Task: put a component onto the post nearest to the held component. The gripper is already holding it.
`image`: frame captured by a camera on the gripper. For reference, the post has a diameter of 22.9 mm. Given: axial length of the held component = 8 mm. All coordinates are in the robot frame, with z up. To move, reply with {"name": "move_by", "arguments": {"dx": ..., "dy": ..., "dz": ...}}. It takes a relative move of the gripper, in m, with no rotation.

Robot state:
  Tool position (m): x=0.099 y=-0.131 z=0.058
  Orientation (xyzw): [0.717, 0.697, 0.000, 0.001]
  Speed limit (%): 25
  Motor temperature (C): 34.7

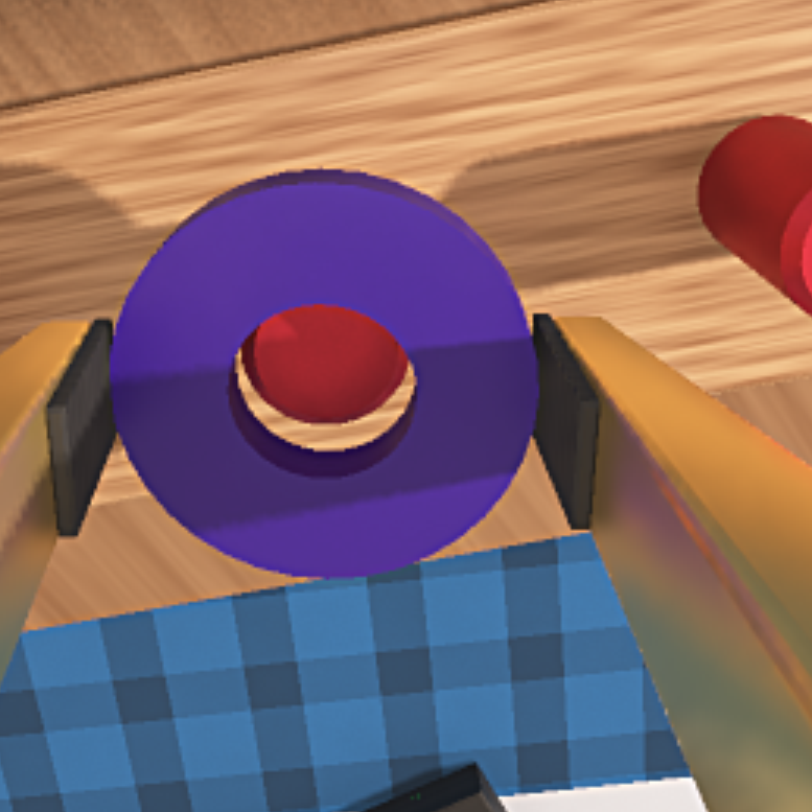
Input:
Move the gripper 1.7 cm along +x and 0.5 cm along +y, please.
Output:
{"name": "move_by", "arguments": {"dx": 0.017, "dy": 0.005, "dz": 0.000}}
